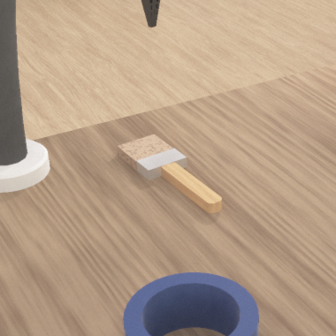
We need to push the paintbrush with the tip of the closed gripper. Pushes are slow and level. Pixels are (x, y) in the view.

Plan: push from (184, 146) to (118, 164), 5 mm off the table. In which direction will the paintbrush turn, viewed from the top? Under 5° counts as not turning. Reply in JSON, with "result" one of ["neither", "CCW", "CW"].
{"result": "CCW"}

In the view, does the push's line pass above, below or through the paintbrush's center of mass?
Above it

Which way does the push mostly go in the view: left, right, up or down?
left
